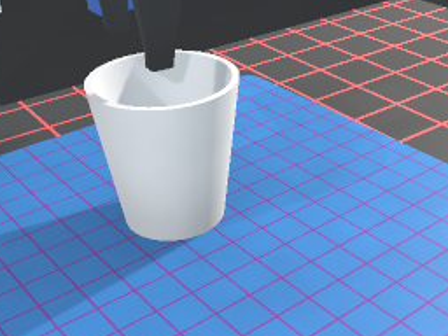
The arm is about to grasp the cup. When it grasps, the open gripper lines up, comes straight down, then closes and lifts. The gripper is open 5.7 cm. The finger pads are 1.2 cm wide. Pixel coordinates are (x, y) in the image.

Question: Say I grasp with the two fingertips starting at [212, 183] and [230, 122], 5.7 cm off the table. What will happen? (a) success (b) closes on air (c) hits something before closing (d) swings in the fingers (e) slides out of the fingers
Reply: c
